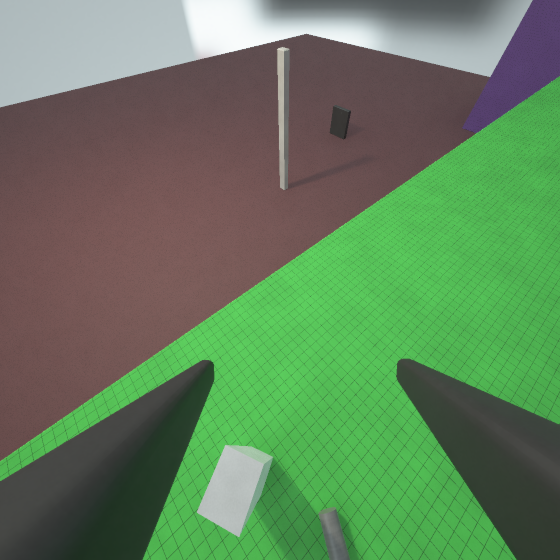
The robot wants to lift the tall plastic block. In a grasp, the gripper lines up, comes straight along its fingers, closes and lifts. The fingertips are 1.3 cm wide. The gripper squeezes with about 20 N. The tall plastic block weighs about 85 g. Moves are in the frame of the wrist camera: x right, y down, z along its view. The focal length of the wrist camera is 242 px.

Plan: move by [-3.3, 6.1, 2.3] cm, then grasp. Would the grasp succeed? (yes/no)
yes
